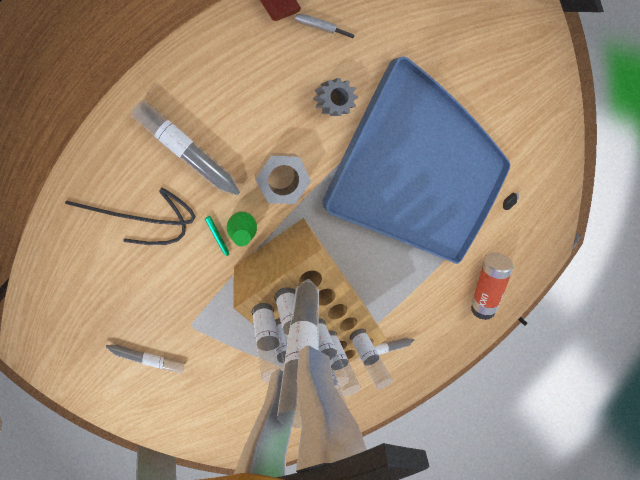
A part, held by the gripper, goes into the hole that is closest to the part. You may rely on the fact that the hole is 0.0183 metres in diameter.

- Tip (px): (308, 281)
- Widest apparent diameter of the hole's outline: 24 px
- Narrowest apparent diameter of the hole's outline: 18 px
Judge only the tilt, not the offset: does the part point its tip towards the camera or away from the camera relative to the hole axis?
Away
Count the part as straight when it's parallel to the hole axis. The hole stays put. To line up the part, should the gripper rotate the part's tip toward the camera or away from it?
Rotate the tip 10.8° toward the camera.
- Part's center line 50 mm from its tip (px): (304, 324)
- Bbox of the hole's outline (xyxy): [298, 270, 321, 289]
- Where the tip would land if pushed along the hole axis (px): (307, 280)
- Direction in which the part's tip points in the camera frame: [0.00, -0.38, 0.93]
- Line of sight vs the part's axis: 31.1°
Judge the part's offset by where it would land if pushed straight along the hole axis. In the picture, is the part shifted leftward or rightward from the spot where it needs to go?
It's shifted leftward.
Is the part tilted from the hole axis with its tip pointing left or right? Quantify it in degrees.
Right, 13.6°
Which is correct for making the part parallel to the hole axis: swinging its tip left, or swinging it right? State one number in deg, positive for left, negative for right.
13.6
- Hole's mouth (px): (310, 280)
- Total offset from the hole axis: 2.1 mm
